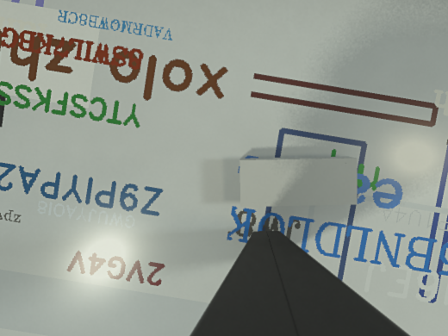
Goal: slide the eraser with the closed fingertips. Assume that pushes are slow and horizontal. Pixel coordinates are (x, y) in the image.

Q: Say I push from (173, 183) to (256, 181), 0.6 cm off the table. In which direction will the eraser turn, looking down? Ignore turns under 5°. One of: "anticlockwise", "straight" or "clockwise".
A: straight

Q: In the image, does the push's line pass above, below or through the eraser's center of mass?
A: Through it

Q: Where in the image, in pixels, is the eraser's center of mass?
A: (296, 180)

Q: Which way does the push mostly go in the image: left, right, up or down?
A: right
